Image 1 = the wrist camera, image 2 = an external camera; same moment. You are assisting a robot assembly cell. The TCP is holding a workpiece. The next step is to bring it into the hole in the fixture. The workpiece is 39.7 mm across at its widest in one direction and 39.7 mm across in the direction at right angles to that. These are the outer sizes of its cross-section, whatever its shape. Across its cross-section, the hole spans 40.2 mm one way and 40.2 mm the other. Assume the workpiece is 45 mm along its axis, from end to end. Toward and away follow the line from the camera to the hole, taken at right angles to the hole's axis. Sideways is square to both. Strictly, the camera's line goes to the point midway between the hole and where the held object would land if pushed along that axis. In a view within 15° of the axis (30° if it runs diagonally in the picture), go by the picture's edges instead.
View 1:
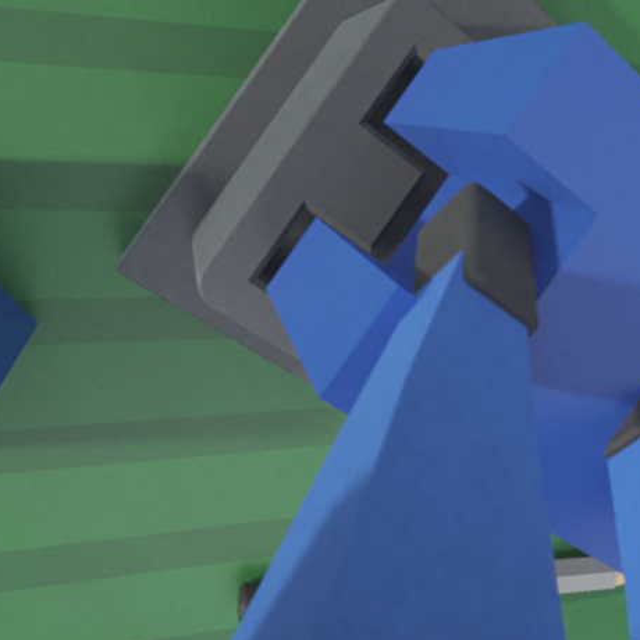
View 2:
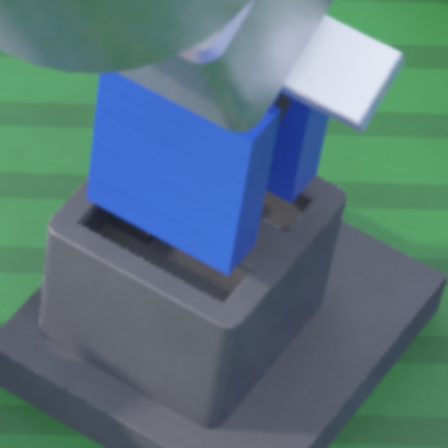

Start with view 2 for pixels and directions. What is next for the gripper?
It's lined up and straight, so guide it straight in.

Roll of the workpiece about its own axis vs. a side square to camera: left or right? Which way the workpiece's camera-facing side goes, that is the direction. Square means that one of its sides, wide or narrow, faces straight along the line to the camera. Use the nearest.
left
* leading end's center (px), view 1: x=459, y=251
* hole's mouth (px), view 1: x=442, y=244
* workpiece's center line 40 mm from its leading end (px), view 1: x=584, y=317
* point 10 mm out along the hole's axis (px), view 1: x=463, y=255
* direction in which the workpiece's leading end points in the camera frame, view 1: [-0.35, -0.25, 0.90]
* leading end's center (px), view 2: x=201, y=186
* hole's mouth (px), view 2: x=198, y=209
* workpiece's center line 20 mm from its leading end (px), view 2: x=211, y=127
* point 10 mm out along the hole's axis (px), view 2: x=202, y=181
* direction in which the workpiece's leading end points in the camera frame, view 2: [0.00, 0.57, 0.82]
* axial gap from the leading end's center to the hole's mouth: 8 mm
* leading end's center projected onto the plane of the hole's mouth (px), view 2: x=198, y=208
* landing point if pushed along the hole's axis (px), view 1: x=443, y=242
